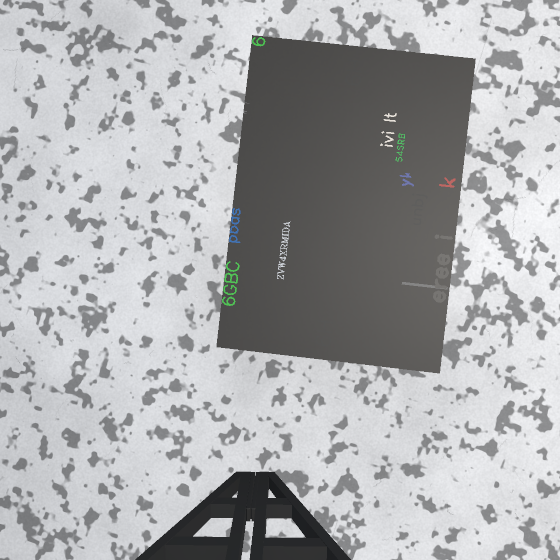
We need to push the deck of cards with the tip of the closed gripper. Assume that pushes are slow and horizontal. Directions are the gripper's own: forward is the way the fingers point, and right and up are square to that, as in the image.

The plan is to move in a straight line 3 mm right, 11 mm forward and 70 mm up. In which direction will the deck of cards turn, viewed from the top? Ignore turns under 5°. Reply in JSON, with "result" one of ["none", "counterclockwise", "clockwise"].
{"result": "clockwise"}
